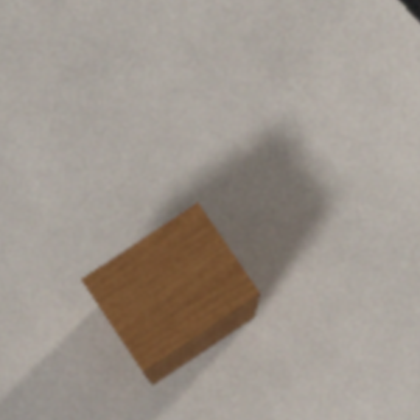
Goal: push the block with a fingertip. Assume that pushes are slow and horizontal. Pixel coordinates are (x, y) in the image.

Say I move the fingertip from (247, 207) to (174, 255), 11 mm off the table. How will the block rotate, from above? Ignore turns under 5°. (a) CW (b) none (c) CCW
c
